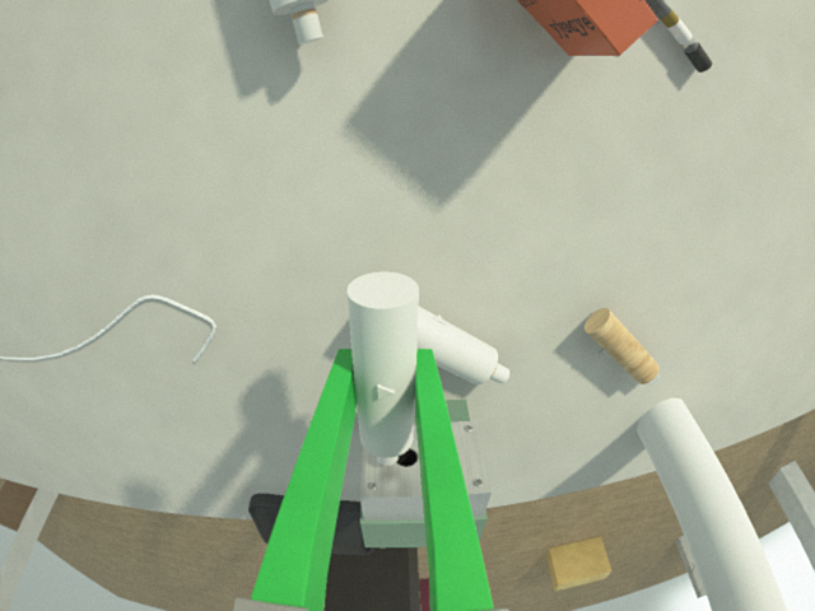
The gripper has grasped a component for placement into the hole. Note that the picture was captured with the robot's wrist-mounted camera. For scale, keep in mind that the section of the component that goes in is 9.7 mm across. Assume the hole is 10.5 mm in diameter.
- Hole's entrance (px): (406,457)
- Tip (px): (387,457)
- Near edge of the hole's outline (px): (406,466)
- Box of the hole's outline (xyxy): [395, 448, 417, 465]
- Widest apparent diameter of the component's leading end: 20 px
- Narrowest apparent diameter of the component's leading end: 16 px
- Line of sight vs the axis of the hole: 36°
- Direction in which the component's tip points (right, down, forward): [-0.02, 0.84, 0.54]
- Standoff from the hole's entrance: 7.1 mm
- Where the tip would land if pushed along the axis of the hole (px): (387,466)

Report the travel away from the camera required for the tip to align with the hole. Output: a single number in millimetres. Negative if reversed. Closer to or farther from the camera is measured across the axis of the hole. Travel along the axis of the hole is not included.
+5.0

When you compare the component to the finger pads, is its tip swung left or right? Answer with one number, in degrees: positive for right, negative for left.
-1
